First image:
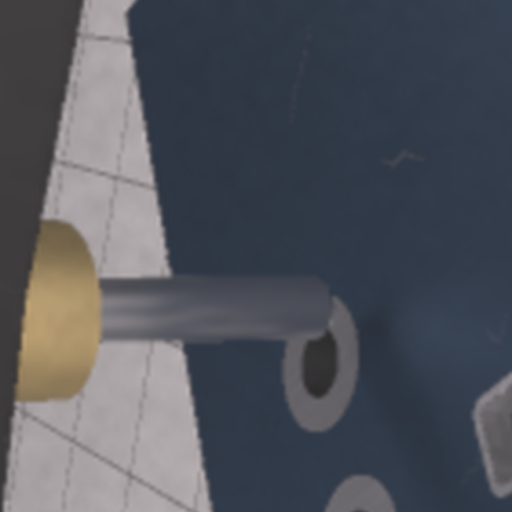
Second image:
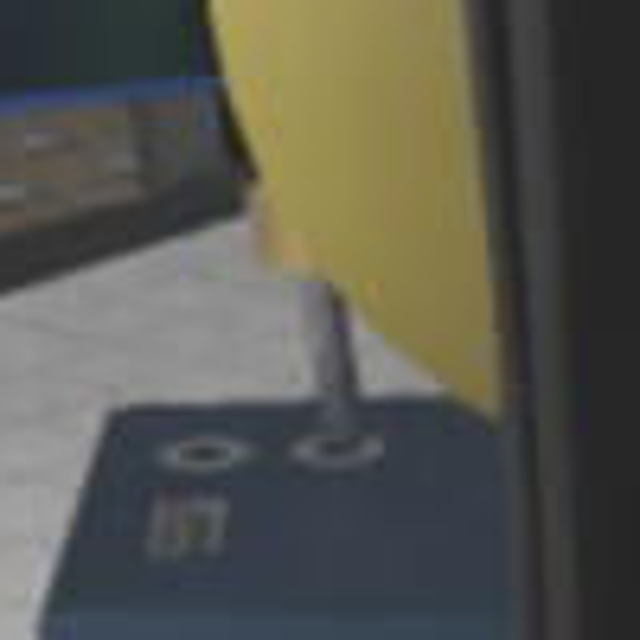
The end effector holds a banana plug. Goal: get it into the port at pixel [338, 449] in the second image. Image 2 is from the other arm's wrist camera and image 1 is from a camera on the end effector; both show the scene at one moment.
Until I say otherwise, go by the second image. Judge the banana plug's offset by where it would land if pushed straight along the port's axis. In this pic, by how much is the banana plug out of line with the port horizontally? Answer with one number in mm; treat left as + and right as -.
-1 mm
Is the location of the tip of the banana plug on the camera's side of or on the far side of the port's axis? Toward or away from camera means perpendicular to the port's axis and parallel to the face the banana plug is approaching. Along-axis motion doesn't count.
Camera's side
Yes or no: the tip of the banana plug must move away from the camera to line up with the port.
Yes
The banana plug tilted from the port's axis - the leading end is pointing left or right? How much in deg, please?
7° right
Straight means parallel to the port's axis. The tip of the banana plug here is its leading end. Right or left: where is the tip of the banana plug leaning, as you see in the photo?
right
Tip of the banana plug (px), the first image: (321, 307)
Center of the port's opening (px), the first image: (320, 363)
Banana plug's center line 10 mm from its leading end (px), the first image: (178, 309)
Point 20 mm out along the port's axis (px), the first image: (31, 332)
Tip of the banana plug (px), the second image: (349, 442)
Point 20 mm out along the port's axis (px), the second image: (327, 245)
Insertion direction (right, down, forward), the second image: [0.05, 0.93, 0.37]
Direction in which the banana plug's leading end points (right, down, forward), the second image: [0.16, 0.93, 0.34]
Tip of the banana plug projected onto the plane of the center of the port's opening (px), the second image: (350, 464)
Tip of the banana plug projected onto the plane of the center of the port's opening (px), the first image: (352, 311)
